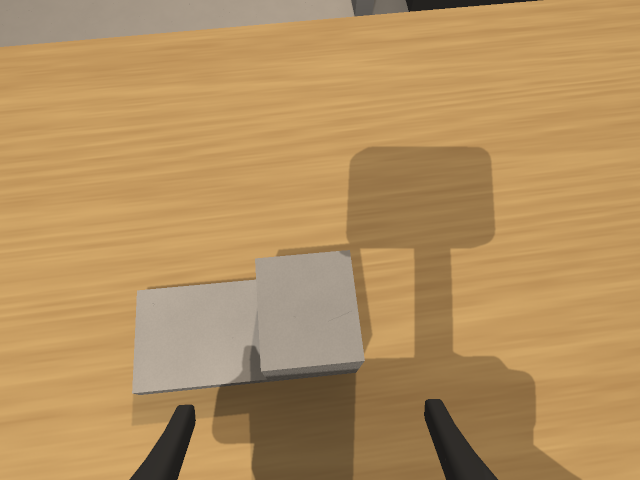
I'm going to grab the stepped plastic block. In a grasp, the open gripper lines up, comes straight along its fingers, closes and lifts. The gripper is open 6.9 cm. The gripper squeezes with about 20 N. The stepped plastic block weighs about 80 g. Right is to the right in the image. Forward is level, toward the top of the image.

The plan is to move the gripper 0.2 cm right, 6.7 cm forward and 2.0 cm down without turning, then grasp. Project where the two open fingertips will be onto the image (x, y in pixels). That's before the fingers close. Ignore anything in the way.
(228, 232) and (403, 230)

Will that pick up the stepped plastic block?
No.

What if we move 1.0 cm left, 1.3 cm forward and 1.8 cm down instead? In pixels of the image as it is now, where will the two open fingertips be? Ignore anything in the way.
(182, 377) and (382, 372)

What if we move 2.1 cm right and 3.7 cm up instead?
(250, 407) and (549, 400)

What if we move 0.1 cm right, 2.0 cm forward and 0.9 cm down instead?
(210, 352) and (416, 348)

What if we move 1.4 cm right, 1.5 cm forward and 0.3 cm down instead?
(246, 365) and (461, 361)

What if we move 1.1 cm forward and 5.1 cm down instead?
(226, 389) and (394, 385)

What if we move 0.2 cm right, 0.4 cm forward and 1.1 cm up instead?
(195, 397) and (439, 392)
